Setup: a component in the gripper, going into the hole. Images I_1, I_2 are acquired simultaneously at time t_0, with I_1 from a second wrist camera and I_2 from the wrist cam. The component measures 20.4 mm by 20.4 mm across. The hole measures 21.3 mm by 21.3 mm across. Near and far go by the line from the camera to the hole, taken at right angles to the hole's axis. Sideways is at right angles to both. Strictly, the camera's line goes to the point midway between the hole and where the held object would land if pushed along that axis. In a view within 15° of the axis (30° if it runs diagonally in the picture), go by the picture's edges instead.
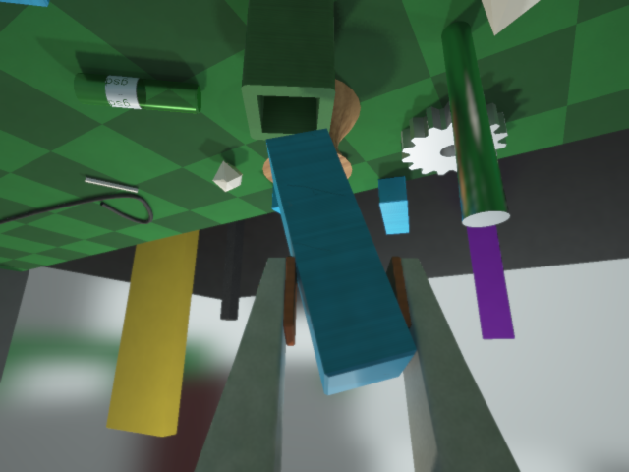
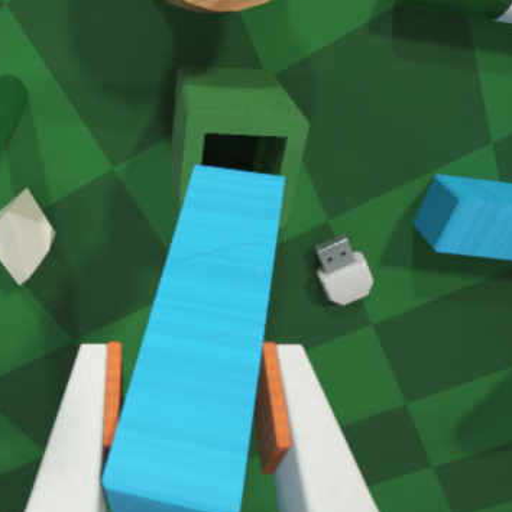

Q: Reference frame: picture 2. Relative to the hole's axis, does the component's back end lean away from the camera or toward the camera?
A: away
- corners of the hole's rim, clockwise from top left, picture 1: (256, 95), (320, 97), (316, 134), (262, 132)
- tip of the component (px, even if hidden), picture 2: (234, 202)
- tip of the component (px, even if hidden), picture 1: (298, 155)
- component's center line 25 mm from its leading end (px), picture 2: (218, 280)
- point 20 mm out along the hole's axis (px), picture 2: (251, 208)
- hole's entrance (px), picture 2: (239, 174)
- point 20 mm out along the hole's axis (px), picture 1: (287, 165)
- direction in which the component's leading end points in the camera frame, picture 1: [-0.24, -0.80, 0.55]

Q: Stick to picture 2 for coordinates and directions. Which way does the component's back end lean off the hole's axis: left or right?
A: left

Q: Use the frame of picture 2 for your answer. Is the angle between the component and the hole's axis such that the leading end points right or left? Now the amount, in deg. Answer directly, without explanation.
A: right, 19 degrees
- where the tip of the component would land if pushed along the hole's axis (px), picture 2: (226, 175)
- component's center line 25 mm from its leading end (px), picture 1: (315, 209)
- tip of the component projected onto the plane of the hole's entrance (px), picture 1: (298, 116)
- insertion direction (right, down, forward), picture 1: [0.00, -0.95, 0.32]
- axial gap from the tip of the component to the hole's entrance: 16.4 mm
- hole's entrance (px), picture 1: (289, 116)
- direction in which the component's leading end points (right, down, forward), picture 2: [0.23, -0.78, 0.58]

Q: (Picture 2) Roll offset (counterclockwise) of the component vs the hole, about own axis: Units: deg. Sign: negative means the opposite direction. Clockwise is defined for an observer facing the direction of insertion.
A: +2

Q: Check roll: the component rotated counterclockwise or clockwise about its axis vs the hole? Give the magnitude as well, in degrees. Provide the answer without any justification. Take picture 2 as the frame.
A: counterclockwise, 2 degrees
